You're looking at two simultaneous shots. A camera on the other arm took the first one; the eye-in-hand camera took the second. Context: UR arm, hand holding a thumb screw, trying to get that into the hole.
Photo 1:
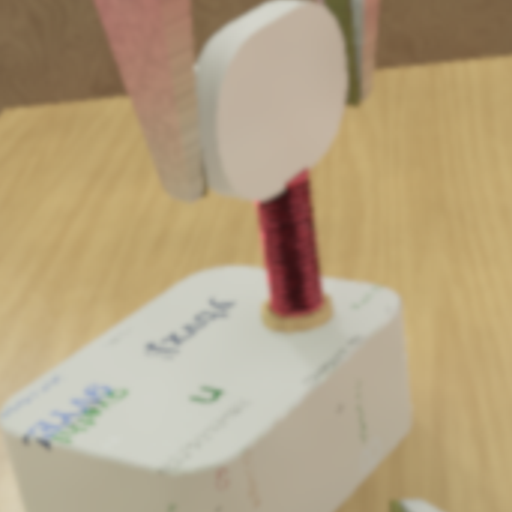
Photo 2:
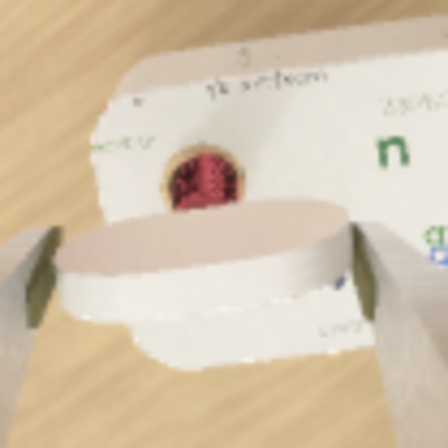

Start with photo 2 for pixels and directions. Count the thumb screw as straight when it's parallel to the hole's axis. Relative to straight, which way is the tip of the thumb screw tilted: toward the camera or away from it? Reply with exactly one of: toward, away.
away
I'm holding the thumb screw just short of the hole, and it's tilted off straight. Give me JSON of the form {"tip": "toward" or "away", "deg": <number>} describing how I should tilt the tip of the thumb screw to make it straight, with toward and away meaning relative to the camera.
{"tip": "toward", "deg": 5}
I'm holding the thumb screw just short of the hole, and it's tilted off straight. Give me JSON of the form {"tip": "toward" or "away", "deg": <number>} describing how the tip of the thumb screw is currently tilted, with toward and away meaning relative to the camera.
{"tip": "away", "deg": 5}
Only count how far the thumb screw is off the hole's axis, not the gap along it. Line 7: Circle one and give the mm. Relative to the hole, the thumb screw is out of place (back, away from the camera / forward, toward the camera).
Forward, toward the camera, 1 mm
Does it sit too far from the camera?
No.
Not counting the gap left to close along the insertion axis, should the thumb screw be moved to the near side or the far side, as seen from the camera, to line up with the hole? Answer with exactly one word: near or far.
far
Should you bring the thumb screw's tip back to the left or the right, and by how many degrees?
The right, 2°
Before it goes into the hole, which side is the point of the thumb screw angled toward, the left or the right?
It's angled toward the left.
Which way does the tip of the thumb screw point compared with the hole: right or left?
Left
